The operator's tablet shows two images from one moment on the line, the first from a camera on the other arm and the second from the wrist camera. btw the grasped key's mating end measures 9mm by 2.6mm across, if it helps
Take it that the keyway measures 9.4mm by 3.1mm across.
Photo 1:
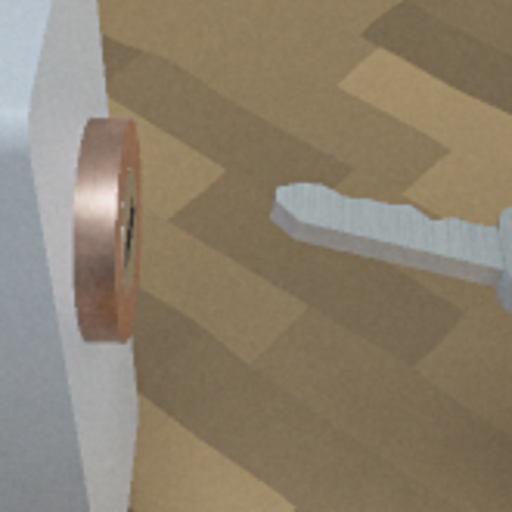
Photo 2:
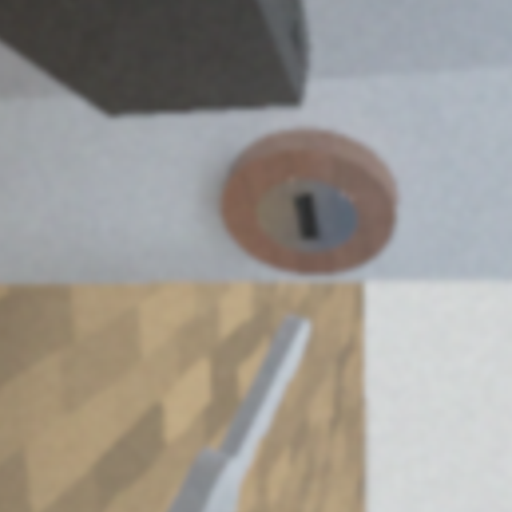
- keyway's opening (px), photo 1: (129, 232)
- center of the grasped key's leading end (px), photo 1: (273, 202)
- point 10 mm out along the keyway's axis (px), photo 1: (215, 234)
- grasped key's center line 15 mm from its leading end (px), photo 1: (396, 232)
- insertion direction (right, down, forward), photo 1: [-1.00, -0.04, 0.07]
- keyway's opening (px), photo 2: (306, 217)
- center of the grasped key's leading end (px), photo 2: (300, 324)
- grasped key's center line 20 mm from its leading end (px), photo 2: (246, 432)
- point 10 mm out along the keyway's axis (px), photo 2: (298, 265)
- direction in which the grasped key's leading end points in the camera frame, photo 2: [0.41, -0.71, 0.58]
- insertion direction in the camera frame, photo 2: [0.19, -0.77, 0.61]
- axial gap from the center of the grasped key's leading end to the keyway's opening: 16.6 mm
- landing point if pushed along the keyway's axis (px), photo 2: (313, 241)
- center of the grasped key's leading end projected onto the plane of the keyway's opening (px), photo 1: (133, 198)
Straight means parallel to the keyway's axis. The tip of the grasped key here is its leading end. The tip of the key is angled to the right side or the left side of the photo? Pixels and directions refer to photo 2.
It is angled to the right side.
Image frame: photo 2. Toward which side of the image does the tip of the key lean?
Right
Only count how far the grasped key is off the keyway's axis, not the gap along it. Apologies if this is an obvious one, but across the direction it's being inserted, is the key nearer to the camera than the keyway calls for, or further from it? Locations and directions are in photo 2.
further
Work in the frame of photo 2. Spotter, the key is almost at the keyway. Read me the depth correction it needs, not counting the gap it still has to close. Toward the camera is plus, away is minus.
+4.9 mm
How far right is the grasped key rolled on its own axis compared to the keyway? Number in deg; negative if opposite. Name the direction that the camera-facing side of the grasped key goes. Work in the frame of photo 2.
11
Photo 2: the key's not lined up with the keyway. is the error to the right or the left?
to the right
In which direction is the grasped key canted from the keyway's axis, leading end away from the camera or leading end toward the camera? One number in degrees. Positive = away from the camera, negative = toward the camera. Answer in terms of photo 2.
0
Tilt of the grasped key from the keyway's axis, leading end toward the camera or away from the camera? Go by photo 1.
toward
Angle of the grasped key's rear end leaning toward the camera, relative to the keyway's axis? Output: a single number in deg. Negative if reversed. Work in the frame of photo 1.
-7
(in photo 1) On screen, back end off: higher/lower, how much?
Lower, 11°
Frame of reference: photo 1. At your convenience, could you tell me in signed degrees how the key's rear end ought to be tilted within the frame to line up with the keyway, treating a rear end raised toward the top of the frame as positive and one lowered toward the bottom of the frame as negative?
+11°
